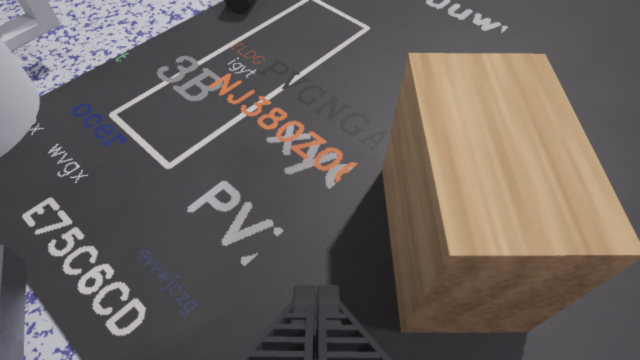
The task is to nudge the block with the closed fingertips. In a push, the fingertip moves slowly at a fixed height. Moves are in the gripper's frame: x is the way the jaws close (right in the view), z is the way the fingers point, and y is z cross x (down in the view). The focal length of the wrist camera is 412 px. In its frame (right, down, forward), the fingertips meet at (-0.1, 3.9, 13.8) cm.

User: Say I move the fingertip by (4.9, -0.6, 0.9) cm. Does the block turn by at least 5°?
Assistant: Yes

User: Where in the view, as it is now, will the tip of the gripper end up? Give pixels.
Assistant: (456, 268)

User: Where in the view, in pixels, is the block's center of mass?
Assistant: (470, 198)
